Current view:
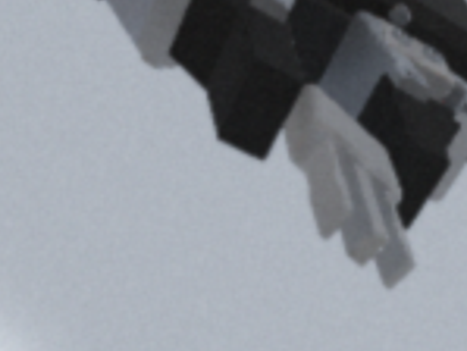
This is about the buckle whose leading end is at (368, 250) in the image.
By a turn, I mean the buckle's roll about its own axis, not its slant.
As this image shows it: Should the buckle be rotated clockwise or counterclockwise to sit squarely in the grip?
Counterclockwise
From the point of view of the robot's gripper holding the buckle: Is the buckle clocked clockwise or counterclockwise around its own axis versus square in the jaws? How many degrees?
Counterclockwise, 14°
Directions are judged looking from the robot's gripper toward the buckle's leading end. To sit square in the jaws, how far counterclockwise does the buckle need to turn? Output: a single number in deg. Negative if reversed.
-14
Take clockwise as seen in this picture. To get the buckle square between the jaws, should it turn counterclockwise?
Yes
